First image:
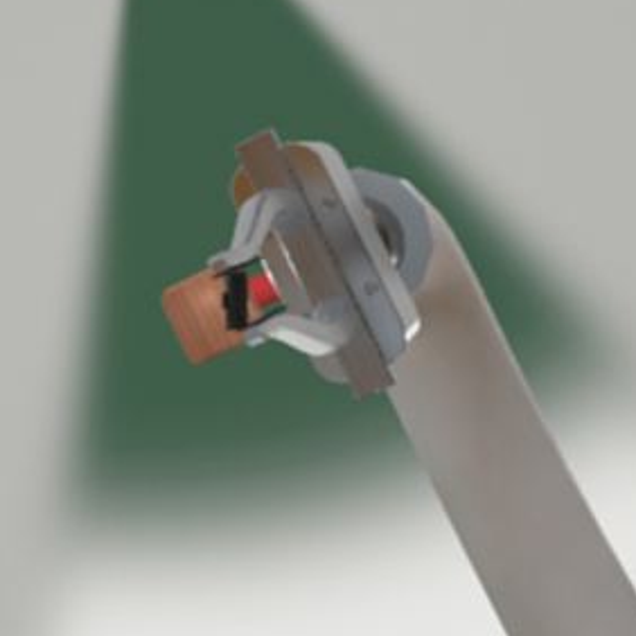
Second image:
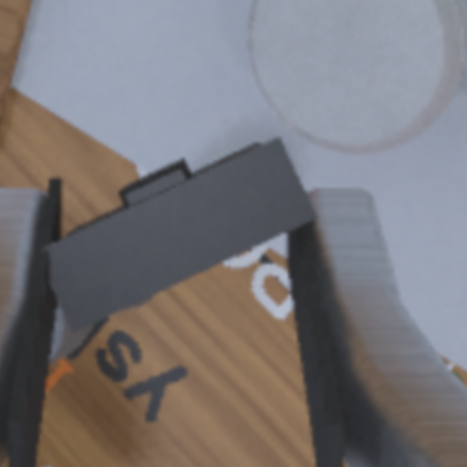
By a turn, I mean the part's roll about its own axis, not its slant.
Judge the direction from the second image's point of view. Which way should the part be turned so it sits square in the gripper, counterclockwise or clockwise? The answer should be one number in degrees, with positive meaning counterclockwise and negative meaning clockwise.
-25
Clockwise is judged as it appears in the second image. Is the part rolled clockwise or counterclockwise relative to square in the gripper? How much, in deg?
25 degrees counterclockwise
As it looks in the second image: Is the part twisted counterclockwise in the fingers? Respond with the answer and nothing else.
yes
